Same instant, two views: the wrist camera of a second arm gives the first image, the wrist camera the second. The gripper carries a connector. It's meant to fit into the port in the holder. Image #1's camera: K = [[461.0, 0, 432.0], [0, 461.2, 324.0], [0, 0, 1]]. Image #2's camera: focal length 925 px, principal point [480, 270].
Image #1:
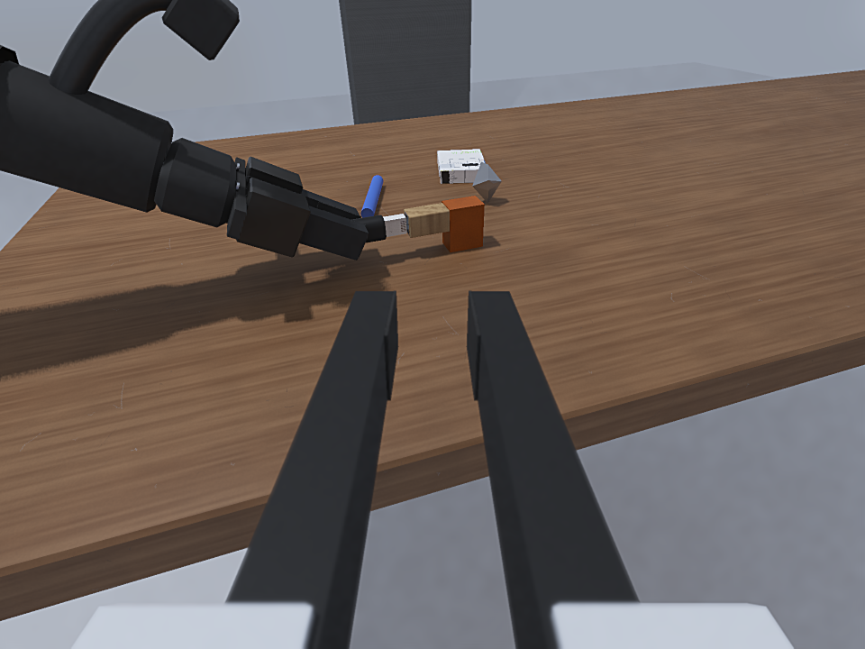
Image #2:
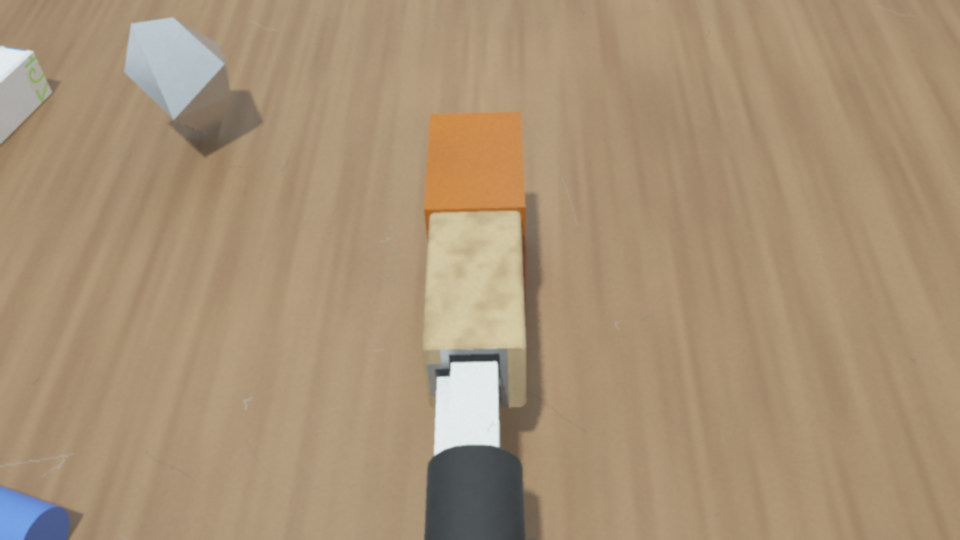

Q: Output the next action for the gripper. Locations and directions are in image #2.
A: It's lined up and straight, so guide it straight in.
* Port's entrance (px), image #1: [407, 223]
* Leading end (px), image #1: [405, 223]
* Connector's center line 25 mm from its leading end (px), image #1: [369, 229]
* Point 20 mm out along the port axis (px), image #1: [378, 228]
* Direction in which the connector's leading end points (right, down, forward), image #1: [0.95, -0.21, 0.24]
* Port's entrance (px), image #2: [475, 379]
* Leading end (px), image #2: [475, 385]
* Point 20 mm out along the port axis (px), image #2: [475, 501]
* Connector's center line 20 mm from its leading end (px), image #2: [475, 508]
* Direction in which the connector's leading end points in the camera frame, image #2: [0.00, -0.73, 0.68]
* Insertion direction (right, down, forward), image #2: [0.00, -0.73, 0.68]
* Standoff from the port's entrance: 1.2 mm
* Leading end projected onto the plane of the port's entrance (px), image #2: [475, 378]
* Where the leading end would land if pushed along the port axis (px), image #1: [407, 223]
